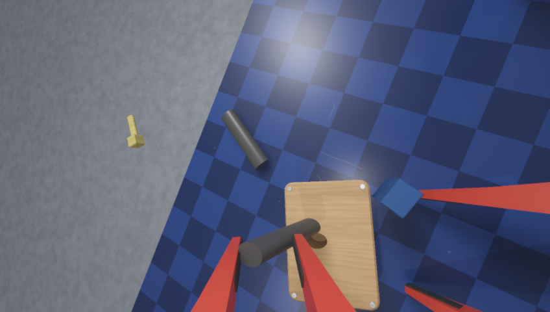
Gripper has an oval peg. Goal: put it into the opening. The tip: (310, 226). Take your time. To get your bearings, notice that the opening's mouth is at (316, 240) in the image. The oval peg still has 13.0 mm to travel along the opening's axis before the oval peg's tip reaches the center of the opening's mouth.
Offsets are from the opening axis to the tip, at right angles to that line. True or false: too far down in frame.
False
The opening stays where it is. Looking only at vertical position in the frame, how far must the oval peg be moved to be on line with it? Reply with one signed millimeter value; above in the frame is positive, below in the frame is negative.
-14 mm
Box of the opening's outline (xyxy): [305, 232, 327, 248]
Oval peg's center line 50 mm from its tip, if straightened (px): (296, 241)
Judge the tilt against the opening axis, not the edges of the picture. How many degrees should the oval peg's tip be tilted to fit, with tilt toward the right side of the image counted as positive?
-17°
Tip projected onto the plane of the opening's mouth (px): (312, 223)
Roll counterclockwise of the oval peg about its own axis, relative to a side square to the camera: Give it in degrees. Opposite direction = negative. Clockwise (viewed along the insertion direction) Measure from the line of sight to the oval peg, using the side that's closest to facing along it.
-25
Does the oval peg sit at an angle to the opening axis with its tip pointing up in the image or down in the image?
Up
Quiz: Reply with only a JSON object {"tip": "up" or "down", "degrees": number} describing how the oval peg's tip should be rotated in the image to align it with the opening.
{"tip": "down", "degrees": 3}
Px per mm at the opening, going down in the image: 1.2
